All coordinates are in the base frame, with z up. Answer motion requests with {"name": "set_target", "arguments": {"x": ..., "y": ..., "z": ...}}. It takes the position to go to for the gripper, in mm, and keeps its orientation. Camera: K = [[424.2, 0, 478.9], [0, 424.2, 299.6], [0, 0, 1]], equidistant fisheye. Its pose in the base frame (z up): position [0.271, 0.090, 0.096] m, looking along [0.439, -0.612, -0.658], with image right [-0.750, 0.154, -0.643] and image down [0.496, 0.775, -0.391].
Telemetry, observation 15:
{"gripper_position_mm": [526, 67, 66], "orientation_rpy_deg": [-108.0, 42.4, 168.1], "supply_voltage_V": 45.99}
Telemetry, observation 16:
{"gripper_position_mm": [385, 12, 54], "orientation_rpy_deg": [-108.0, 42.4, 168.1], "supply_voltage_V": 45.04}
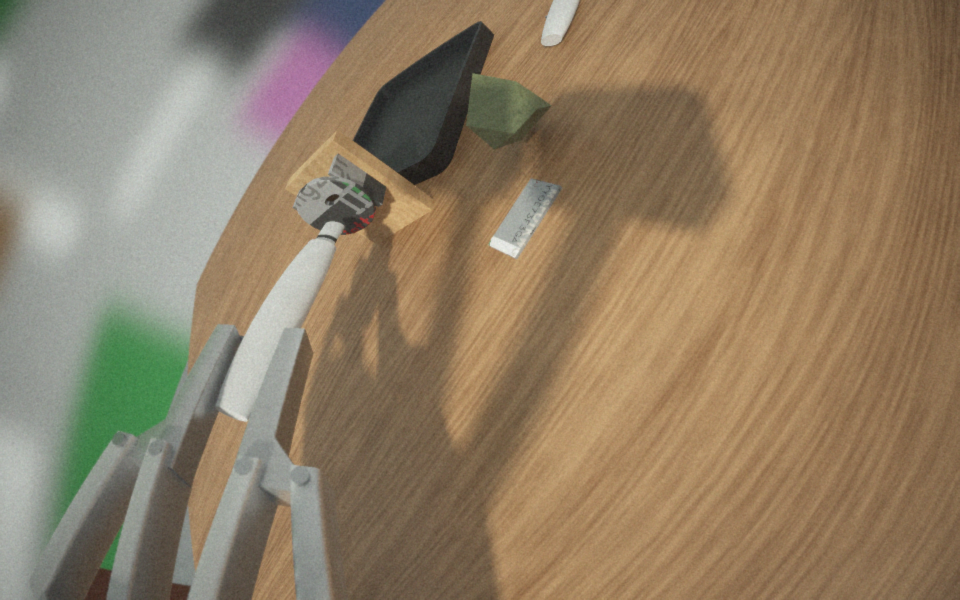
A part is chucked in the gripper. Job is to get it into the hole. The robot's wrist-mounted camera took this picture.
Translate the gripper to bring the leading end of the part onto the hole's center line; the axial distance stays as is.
{"name": "set_target", "arguments": {"x": 385, "y": 12, "z": 59}}
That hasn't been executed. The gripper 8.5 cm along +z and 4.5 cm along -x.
{"name": "set_target", "arguments": {"x": 340, "y": 12, "z": 139}}
